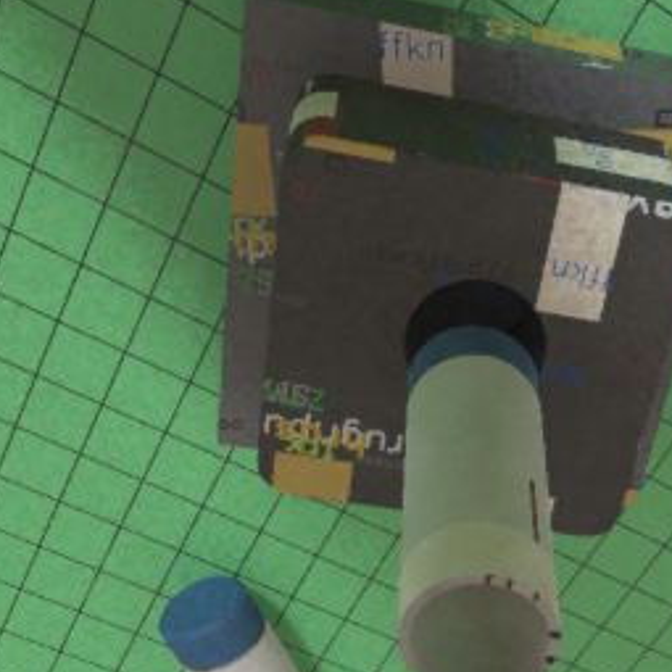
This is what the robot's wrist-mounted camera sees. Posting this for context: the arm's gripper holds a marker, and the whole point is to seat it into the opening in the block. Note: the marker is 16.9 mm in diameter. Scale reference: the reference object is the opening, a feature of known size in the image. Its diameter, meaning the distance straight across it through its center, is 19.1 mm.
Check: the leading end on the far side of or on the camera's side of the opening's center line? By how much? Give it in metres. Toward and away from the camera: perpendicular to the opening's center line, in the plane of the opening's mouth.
0.0018 m to the far side

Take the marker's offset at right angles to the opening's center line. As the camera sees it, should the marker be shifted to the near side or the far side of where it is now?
the near side
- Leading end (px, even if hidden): [473, 381]
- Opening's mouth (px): [475, 346]
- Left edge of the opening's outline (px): [403, 347]
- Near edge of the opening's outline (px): [473, 279]
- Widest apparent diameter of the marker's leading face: 114 px
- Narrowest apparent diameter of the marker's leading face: 101 px
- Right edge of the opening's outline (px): [546, 346]
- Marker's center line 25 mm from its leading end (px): [475, 487]
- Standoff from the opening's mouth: 0.0061 m
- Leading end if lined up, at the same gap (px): [476, 369]
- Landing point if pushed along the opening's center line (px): [472, 358]
